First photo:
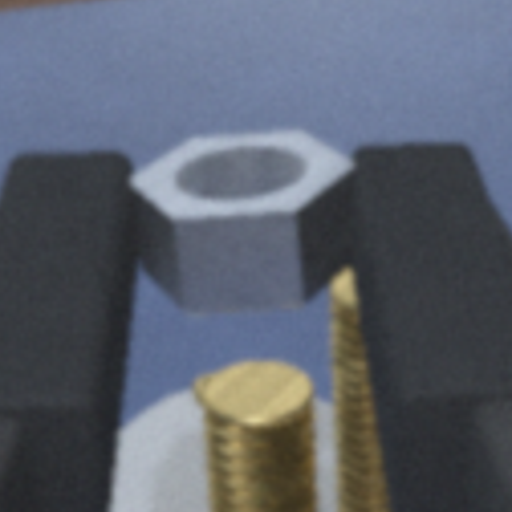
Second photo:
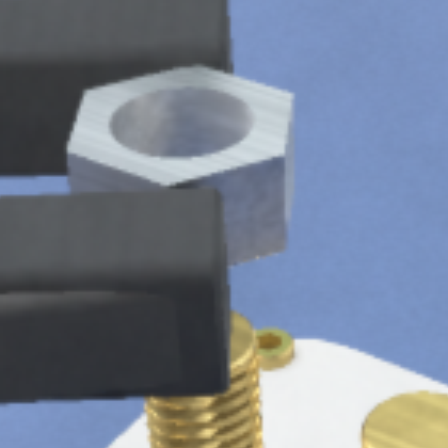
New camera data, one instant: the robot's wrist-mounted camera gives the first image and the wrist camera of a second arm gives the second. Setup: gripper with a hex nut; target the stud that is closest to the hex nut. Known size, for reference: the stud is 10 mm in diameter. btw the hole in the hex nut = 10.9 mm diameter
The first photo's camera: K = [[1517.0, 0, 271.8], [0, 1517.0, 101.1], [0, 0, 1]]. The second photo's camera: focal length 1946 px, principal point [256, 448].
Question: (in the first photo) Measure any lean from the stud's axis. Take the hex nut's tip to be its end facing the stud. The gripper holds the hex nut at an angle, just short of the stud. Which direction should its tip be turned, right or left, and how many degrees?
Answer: Left, 3.3 degrees
